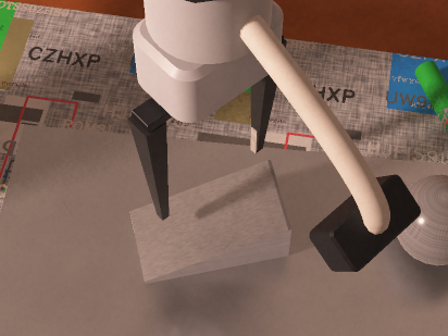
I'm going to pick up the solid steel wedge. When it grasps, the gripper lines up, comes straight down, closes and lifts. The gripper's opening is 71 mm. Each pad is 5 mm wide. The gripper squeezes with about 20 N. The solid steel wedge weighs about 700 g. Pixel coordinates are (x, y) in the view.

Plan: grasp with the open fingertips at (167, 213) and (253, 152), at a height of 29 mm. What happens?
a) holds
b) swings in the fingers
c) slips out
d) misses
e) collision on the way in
d
